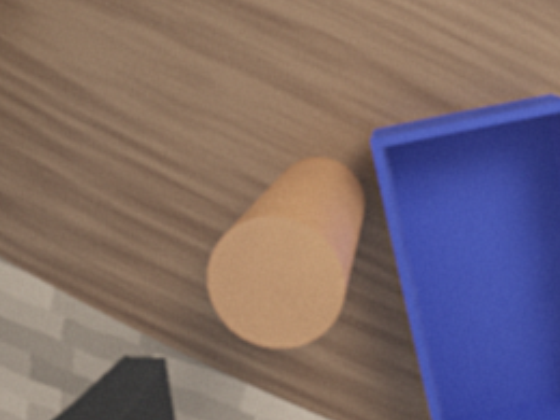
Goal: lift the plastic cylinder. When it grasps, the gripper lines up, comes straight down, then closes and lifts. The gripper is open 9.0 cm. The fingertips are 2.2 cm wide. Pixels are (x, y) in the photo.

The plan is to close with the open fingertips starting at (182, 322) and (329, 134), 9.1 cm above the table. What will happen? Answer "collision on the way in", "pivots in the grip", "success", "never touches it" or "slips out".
success
